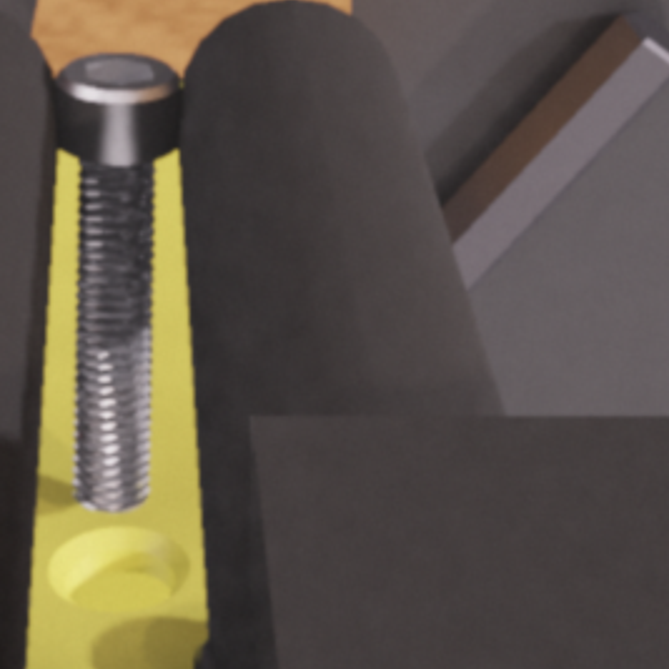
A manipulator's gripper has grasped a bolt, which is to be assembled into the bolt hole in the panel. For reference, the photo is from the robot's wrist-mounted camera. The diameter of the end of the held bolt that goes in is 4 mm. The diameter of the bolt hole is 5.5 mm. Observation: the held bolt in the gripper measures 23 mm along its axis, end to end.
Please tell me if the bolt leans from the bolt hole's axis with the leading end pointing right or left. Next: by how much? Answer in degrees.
3.6° left
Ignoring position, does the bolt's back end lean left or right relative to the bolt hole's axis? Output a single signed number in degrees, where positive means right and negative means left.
3.6
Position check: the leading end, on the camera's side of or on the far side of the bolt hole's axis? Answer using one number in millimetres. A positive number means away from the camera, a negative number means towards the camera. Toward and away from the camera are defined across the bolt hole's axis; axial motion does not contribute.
4.2
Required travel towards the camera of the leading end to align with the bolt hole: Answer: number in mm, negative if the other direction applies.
4.2
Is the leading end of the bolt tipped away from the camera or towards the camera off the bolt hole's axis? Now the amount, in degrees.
5.0° towards
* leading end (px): (110, 496)
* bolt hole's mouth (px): (119, 568)
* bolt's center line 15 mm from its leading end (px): (115, 229)
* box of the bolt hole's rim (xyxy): [64, 536, 173, 601]
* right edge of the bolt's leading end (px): (149, 497)
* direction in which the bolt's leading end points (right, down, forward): [-0.02, 0.94, 0.34]
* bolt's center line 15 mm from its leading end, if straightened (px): (97, 242)
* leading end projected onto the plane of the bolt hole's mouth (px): (112, 520)
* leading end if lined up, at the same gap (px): (118, 545)
